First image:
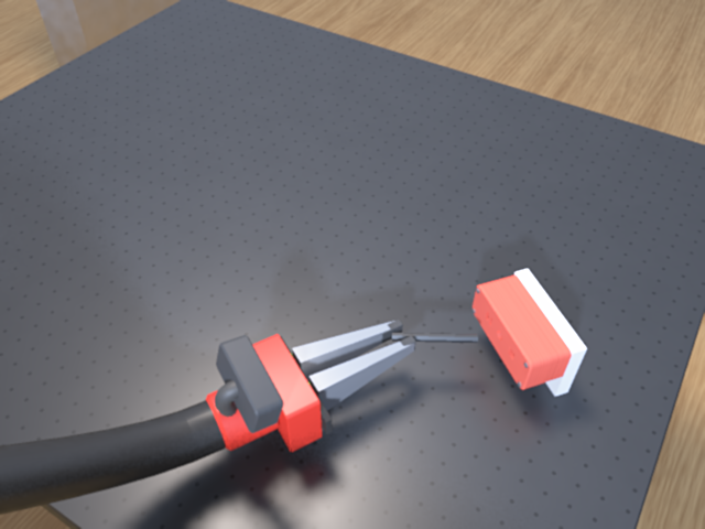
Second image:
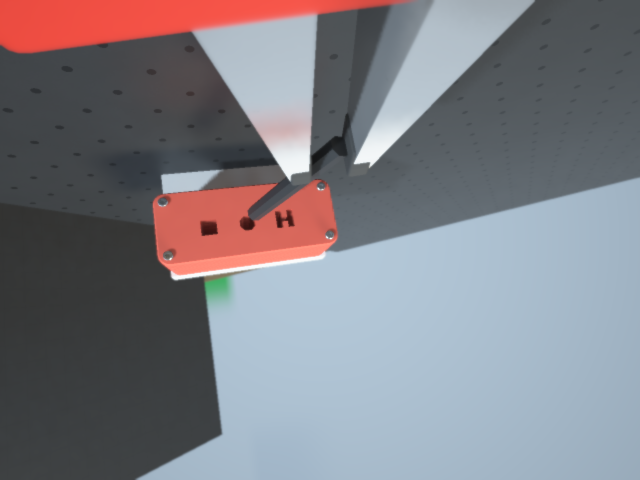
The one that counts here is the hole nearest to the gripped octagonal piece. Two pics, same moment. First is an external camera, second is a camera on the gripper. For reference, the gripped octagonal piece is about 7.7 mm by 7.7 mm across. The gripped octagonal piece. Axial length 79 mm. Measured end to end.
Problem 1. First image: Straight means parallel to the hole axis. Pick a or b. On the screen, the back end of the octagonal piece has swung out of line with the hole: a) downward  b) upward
b
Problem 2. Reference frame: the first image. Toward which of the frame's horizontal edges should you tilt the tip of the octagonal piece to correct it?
Toward the top edge
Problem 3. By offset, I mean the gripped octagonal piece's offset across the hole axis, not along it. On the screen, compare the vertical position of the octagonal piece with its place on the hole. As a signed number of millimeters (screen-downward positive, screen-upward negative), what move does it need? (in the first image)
+3.3 mm
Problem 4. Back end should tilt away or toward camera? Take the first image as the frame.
toward
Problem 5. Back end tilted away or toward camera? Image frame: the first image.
away
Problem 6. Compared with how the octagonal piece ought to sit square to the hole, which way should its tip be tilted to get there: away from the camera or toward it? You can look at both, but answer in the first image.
Away from the camera
